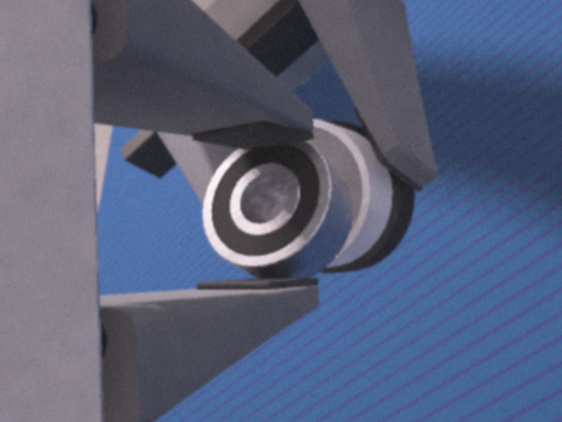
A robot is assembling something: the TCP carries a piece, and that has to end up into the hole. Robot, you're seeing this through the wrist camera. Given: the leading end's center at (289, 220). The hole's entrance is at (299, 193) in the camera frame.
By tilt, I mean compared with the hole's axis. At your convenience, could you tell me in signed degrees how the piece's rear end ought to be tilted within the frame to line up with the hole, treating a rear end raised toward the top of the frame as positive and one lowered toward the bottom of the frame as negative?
-19.1°

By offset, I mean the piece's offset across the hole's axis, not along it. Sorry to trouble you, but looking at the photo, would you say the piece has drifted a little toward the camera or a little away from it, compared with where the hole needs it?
toward

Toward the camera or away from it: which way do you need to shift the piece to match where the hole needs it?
Away

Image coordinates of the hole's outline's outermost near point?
(362, 199)

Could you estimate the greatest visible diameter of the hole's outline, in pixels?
136 px

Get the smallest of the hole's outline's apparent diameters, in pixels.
120 px

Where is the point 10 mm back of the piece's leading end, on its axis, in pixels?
(267, 201)

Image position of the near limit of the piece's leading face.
(351, 226)

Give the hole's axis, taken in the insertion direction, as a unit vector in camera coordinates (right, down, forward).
[0.52, -0.01, 0.85]

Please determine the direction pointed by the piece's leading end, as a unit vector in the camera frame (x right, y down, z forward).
[0.47, 0.31, 0.82]

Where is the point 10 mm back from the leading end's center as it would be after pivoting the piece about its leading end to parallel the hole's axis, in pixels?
(265, 218)

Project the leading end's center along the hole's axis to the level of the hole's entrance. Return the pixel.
(300, 220)

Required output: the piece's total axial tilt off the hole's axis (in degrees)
19.1°
